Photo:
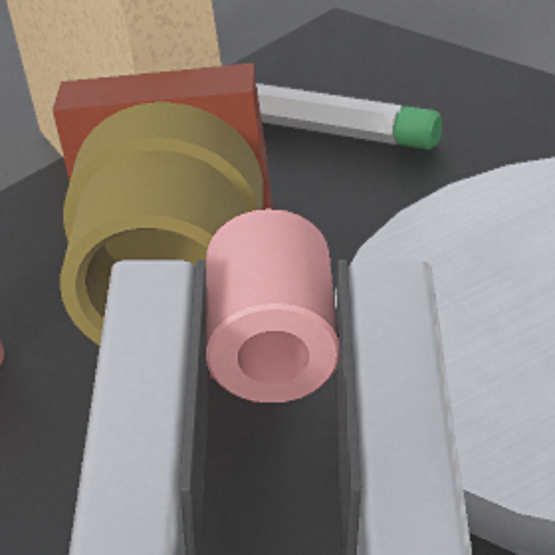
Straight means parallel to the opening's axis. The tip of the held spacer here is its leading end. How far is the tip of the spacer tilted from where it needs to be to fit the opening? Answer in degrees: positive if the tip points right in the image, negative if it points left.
-3°

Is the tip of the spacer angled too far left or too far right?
Too far left

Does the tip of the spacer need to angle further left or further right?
Further right

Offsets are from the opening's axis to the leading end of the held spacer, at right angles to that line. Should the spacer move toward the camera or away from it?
away

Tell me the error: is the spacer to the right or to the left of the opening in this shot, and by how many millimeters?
To the right, 15.3 millimeters

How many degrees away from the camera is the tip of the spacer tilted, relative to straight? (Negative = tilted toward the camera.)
-2°

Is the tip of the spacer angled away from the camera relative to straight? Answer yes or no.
no
